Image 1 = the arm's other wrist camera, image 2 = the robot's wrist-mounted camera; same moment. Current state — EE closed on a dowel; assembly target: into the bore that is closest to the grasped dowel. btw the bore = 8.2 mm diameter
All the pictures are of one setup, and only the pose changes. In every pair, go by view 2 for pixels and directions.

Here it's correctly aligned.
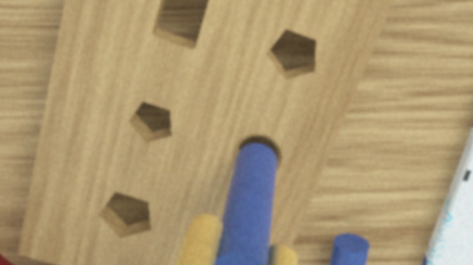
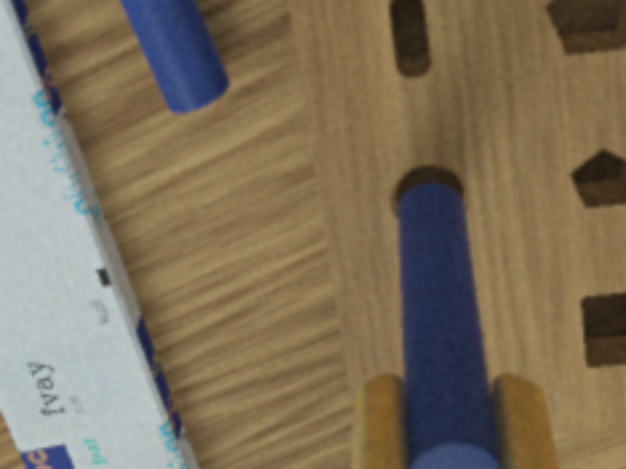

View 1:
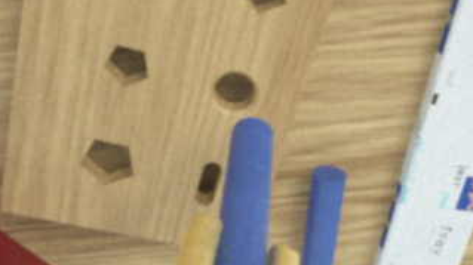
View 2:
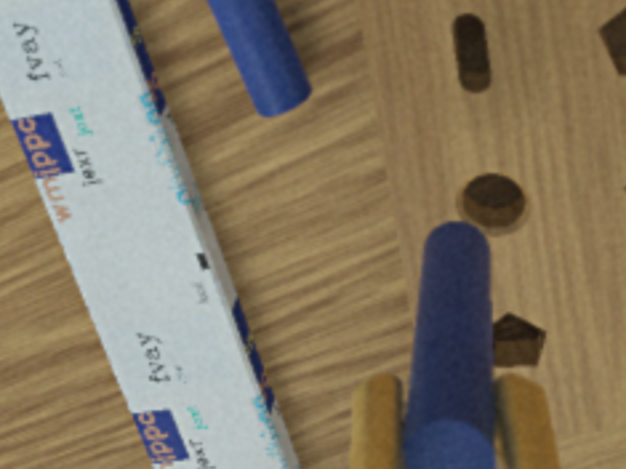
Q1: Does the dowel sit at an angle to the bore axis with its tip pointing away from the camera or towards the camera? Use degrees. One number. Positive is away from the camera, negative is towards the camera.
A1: 11
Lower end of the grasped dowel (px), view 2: (456, 253)

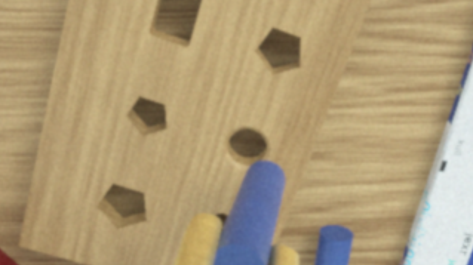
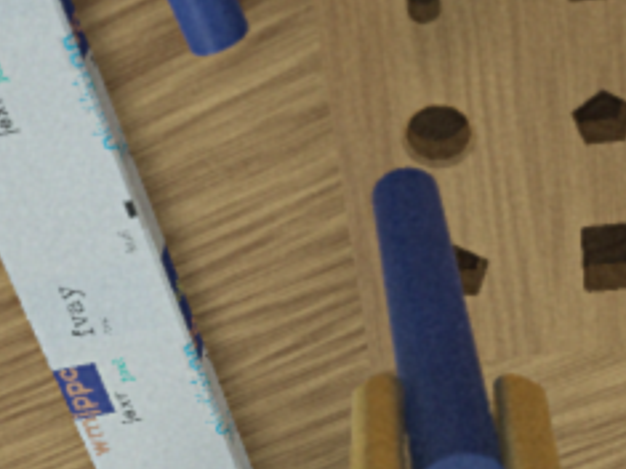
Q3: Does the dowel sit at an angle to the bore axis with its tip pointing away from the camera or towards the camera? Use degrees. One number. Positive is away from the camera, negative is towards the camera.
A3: -2
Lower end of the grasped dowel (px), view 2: (405, 195)
